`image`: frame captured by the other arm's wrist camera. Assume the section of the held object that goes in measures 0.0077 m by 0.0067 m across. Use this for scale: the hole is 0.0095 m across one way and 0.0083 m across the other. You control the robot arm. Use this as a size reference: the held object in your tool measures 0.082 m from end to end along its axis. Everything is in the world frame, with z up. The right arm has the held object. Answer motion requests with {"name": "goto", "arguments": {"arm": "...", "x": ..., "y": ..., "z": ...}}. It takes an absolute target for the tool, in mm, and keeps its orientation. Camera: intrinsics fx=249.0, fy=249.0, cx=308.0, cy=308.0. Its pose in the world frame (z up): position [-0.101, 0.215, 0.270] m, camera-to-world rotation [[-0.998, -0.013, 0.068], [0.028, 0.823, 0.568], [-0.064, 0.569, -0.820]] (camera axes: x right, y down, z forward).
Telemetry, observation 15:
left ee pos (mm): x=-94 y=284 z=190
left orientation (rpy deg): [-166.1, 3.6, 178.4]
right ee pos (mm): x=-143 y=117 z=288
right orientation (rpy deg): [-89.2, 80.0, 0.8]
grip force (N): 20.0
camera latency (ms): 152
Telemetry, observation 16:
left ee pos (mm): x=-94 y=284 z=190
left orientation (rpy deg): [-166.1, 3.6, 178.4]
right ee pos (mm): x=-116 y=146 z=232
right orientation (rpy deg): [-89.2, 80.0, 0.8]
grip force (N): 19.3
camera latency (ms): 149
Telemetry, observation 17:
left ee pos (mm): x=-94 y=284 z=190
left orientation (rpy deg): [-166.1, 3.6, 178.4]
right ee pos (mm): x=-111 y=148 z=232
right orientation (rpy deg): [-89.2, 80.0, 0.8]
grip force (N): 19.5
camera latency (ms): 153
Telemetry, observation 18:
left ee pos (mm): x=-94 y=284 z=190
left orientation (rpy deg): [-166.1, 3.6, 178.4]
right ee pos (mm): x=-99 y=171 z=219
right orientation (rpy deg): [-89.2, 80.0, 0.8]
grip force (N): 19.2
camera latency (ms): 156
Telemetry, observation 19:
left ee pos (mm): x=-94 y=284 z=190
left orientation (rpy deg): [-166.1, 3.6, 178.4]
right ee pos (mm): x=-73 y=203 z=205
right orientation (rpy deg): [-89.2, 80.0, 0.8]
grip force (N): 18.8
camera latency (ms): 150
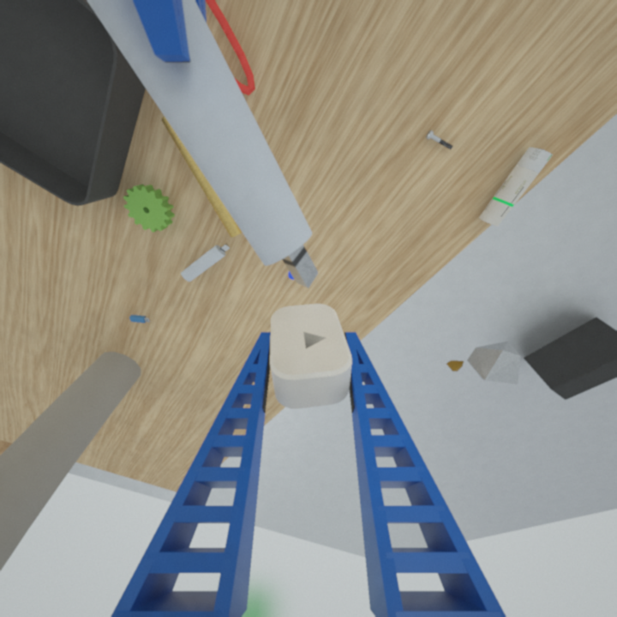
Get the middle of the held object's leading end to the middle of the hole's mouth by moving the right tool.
{"name": "goto", "arguments": {"arm": "right", "x": -74, "y": 227, "z": 204}}
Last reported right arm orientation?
[-89.2, 80.0, 0.8]
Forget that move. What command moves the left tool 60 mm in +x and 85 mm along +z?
{"name": "goto", "arguments": {"arm": "left", "x": -34, "y": 284, "z": 275}}
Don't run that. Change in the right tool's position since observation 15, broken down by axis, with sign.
x=70 y=86 z=-83
